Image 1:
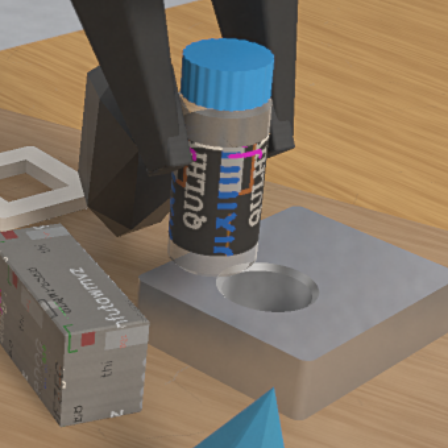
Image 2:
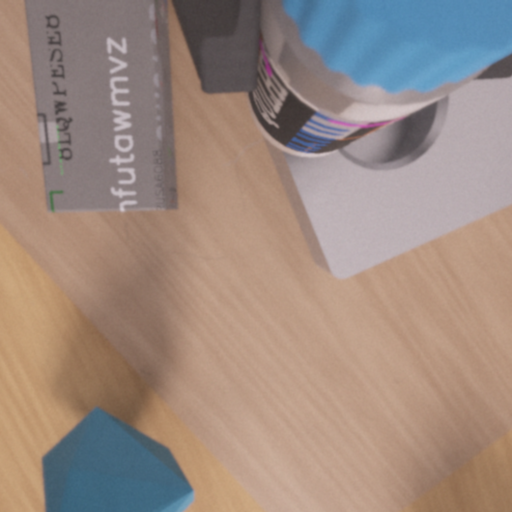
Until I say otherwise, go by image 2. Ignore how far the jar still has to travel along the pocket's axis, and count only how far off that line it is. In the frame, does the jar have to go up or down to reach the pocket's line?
It has to go up in the frame.
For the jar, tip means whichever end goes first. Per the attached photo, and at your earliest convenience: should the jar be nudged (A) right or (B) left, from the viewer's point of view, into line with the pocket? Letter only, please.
A
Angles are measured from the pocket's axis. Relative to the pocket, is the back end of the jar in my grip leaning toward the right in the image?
No
